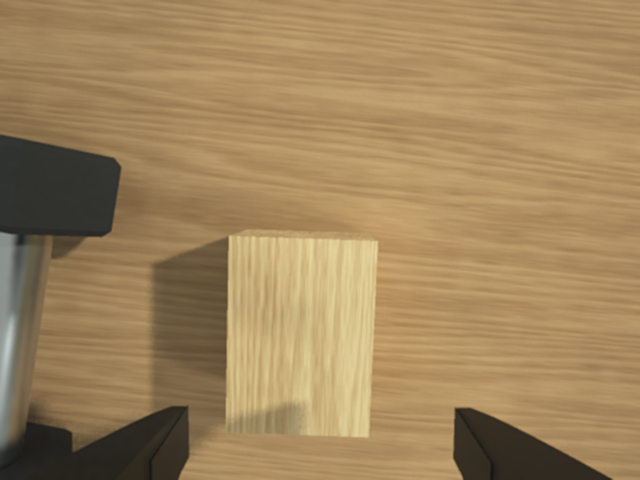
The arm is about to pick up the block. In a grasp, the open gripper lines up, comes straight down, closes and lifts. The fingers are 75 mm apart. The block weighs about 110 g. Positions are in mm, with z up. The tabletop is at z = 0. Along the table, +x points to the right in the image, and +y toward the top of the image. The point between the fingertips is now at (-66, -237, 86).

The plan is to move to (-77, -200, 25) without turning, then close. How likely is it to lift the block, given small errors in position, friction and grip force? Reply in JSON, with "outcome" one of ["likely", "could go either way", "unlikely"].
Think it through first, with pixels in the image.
Open fingertips: (205, 271) and (385, 272)
Their height above the table: 25 mm
Way in: clear.
The fingers overlap it by 17 mm from their tips.
Width at the pads: 55 mm
Once gripped, the pads press on it head-on.
Weight: about 110 g
Center of mass: (302, 323), 23 mm horizontally from the middle of where it's gripped
The pads can hold that.
Answer: {"outcome": "likely"}

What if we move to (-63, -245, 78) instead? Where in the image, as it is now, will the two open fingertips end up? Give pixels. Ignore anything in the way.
(209, 441) and (456, 443)

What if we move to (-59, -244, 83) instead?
(218, 450) and (474, 452)

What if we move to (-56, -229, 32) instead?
(253, 344) and (438, 345)

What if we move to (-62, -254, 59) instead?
(225, 439) and (440, 441)

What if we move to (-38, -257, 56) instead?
(294, 442) and (506, 444)

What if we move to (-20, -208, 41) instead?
(345, 297) and (543, 298)

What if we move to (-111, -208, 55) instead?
(85, 306) and (299, 307)
